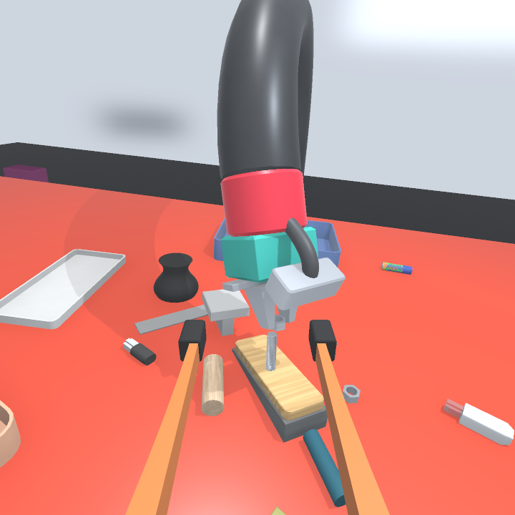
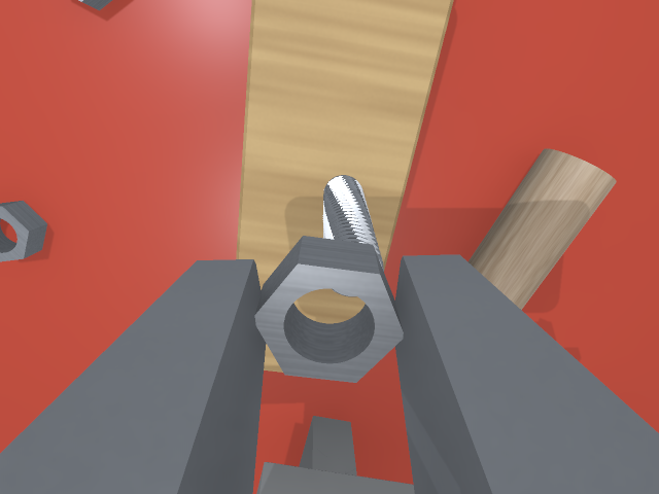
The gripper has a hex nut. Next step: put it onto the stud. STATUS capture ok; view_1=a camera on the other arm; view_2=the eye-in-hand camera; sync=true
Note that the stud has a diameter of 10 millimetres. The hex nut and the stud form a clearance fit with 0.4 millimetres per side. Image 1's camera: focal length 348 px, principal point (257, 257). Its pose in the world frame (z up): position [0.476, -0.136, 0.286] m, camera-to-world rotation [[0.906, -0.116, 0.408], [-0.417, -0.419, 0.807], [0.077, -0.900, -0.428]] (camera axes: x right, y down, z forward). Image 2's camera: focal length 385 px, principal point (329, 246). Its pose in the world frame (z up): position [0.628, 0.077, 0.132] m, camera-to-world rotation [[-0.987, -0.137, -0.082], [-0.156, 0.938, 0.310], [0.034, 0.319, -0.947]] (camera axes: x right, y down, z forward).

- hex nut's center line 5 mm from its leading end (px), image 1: (276, 322)
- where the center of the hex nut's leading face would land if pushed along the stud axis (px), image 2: (329, 265)
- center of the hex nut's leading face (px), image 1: (276, 326)
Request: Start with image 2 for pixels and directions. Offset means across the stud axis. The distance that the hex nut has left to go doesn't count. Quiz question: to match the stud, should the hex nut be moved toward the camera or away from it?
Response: Away from it
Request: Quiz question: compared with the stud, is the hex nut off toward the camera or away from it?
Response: Toward it
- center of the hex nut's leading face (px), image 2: (329, 291)
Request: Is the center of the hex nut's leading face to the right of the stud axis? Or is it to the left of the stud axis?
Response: left
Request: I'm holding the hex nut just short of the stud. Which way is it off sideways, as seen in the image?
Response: Left.
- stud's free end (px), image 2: (353, 272)
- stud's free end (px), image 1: (272, 333)
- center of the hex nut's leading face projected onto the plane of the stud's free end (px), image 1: (276, 333)
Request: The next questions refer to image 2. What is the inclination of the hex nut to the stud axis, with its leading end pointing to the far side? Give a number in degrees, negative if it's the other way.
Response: 2
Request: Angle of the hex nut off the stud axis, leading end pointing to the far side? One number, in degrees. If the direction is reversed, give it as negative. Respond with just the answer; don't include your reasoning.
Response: 2
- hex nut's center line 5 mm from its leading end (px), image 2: (329, 311)
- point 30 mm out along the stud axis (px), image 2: (377, 441)
